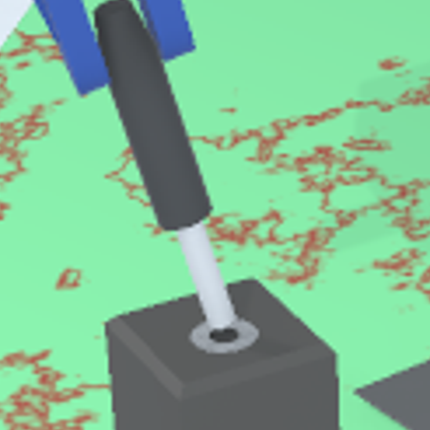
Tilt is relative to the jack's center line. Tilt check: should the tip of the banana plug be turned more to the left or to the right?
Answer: left

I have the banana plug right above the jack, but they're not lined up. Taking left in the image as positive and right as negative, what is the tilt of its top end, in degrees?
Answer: 14.1°

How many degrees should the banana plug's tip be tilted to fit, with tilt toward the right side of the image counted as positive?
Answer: -14.1°
